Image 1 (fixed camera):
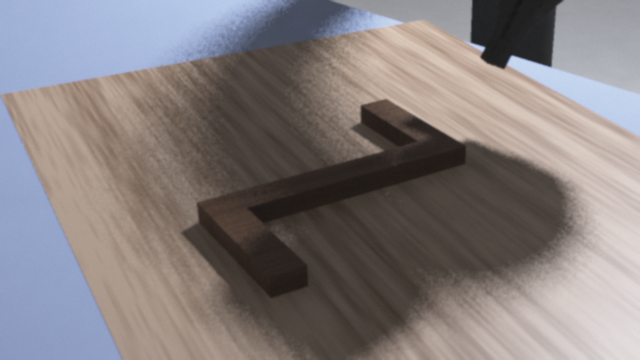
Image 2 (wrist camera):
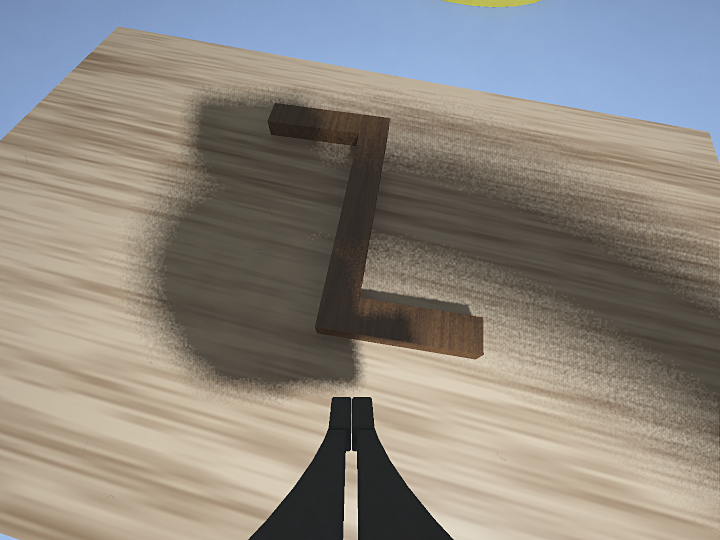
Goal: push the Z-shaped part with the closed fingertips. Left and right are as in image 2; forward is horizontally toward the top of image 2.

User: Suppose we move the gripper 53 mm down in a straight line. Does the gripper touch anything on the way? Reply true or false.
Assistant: true
